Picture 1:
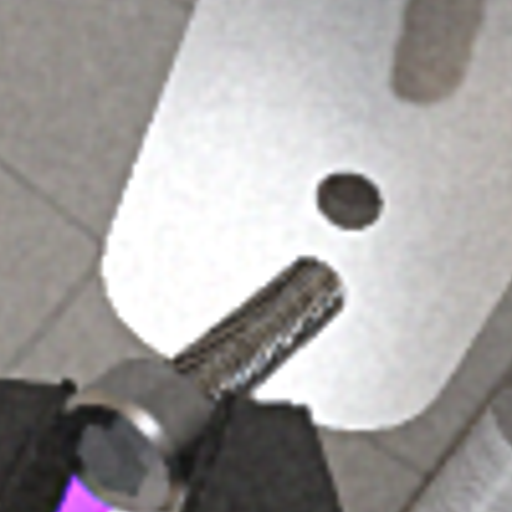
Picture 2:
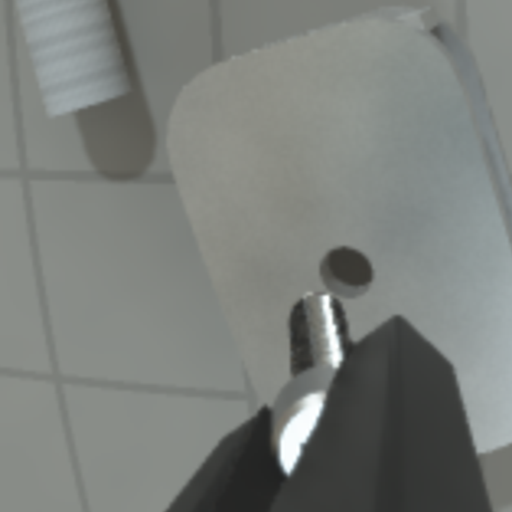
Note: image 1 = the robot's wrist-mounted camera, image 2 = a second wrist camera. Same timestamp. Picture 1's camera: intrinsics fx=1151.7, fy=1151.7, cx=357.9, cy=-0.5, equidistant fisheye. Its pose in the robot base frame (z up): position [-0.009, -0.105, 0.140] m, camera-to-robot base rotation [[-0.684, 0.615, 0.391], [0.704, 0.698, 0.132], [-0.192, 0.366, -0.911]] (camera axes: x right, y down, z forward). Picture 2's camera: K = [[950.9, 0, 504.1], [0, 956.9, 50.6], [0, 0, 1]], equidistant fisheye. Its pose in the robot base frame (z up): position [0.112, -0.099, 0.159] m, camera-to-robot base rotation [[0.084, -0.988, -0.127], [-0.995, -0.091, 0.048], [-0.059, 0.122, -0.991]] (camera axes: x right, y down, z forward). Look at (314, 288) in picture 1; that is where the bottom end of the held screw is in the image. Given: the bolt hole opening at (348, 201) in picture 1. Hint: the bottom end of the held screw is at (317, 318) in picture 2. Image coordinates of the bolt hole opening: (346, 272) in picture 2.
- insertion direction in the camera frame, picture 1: [0.19, -0.37, 0.91]
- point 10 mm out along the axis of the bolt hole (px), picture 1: (330, 247)
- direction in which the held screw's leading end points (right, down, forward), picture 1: [0.42, -0.18, 0.89]
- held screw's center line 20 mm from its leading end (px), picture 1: (216, 373)
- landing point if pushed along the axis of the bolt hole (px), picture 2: (346, 272)
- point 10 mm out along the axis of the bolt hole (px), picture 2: (331, 297)
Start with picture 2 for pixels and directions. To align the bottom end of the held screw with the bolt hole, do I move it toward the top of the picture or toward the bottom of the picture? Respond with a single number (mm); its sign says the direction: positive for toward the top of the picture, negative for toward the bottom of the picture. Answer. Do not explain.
0.0
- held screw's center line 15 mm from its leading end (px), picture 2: (323, 363)
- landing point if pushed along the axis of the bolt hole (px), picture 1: (348, 201)
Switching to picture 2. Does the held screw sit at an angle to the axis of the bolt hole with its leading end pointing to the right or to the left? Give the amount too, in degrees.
17° left
